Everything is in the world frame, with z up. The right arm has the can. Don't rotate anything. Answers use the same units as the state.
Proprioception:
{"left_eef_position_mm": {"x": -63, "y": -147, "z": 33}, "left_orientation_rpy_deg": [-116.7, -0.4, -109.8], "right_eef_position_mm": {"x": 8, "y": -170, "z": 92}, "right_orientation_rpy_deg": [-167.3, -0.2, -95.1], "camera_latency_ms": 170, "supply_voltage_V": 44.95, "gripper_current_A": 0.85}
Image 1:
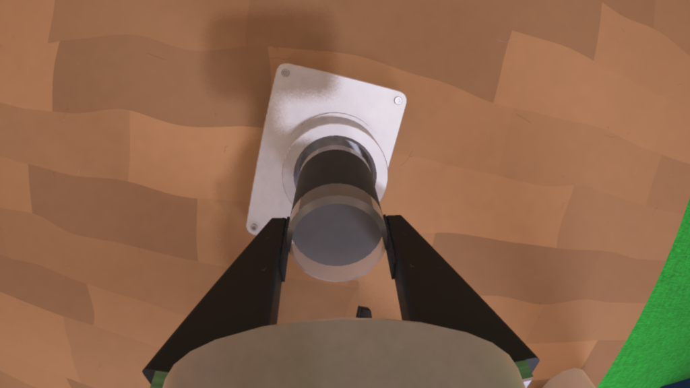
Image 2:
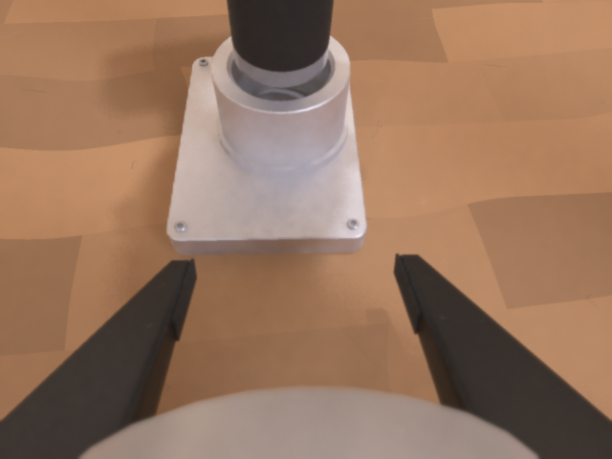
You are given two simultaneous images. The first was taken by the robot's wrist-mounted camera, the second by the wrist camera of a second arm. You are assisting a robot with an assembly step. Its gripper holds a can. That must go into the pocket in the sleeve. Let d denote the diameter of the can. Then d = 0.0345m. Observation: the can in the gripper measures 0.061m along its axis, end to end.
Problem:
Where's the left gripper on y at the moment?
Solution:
-147
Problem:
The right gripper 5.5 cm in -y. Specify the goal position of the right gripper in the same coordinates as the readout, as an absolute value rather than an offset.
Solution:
{"x": 8, "y": -225, "z": 92}
